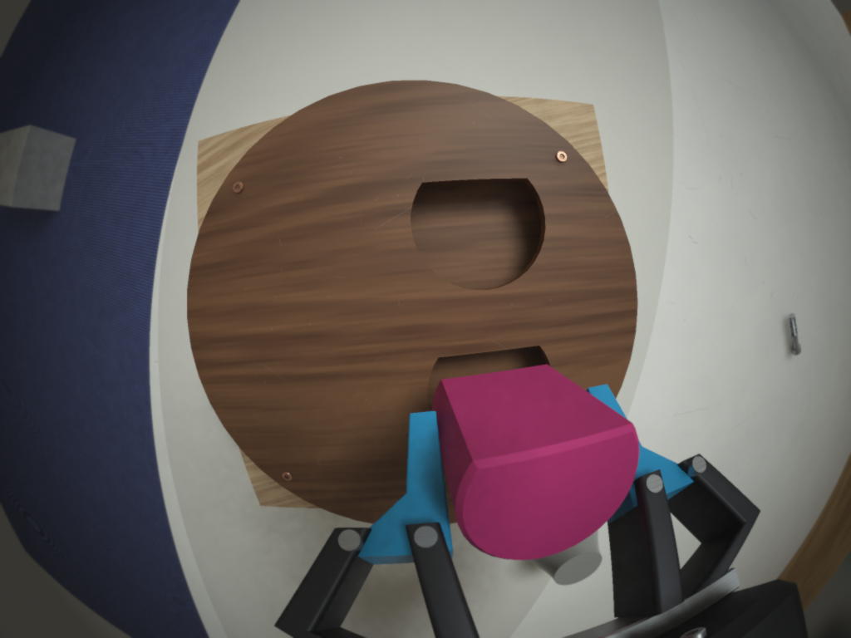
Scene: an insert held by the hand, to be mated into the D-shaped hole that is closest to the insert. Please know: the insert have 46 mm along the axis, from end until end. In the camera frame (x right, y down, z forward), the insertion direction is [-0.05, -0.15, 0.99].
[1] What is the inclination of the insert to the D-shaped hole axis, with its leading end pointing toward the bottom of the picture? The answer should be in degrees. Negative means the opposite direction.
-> 0

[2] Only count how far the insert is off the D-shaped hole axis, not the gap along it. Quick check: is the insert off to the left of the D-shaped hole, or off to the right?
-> It's off to the left.

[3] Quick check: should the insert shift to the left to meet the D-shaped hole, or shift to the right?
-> It should shift to the right.

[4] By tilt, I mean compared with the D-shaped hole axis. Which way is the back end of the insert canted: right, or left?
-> It's canted right.

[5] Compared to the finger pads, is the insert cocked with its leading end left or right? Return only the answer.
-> Left
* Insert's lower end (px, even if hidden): [496, 405]
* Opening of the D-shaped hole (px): [492, 390]
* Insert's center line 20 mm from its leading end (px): [517, 435]
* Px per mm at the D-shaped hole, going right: 2.7
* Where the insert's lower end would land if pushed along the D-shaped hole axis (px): [486, 389]
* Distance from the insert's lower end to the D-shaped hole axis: 2 mm
